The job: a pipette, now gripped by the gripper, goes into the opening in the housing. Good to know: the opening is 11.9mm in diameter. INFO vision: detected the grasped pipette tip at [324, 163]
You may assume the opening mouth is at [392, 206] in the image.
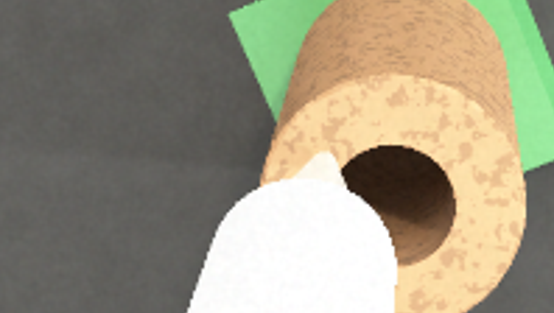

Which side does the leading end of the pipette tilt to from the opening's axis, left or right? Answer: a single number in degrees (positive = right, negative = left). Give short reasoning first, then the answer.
Leading end at [324, 163]
30 mm back along its center line: [306, 250]
If it were straight, that would be at [305, 253]
The difference has a component of 0.5 px right
At about 12.66 px/mm, that's 0.5 / 12.66 = 0.0 mm
Its tail end leans asin(0.0 / 30) = 0° that way
=> 0
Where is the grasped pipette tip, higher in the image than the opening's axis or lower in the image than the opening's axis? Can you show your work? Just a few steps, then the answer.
Leading end at [324, 163], opening at [392, 206]
Gap along the axis ≈ 1.4 mm
Pushed straight in, it lands at [324, 159]
Its miss has a component of 47.4 px up in the image
Scale that way ≈ 10.44 px/mm
Offset = 47.4 / 10.44 = 4.5 mm
=> Higher
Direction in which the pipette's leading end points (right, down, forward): [0.00, -0.27, 0.96]
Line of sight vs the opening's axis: 15°
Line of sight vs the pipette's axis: 14°
